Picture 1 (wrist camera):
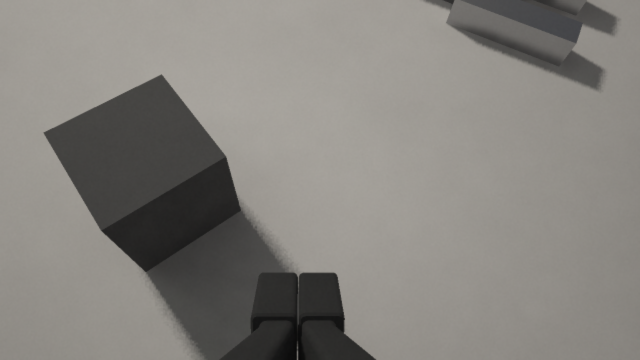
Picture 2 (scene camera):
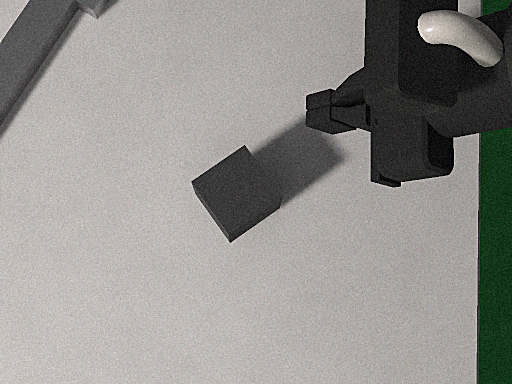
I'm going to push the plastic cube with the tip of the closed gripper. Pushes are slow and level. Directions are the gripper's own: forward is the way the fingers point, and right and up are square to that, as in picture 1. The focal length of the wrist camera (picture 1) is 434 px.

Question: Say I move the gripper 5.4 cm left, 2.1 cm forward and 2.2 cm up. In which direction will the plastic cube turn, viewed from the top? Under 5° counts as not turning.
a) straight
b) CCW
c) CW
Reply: c

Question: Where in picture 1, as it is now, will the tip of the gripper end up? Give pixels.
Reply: [104, 208]

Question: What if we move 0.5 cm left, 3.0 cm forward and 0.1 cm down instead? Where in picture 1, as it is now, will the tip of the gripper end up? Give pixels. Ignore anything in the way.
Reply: [283, 266]

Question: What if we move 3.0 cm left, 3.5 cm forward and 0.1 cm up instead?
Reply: [208, 252]
